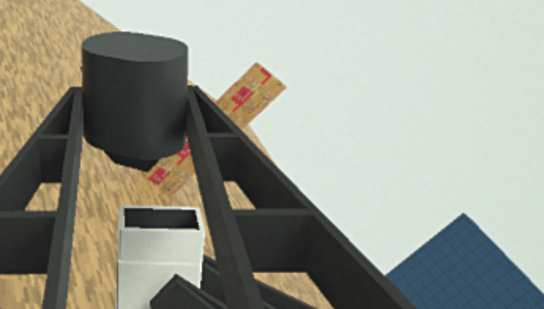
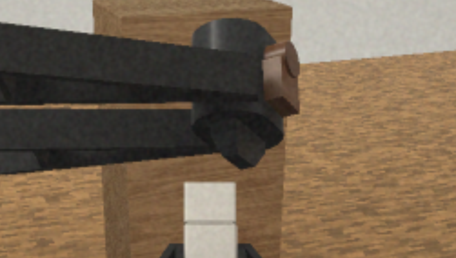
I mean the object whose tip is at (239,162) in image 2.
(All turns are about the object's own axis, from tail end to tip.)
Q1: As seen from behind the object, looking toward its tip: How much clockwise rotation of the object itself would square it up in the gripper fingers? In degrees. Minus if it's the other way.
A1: -29
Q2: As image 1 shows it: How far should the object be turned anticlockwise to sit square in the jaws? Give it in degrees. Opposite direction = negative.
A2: 29
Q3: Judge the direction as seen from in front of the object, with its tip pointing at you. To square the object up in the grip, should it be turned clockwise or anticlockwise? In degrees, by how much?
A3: 29 degrees clockwise
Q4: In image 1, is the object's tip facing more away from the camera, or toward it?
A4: away
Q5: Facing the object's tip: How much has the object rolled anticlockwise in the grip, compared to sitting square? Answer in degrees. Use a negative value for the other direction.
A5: 29
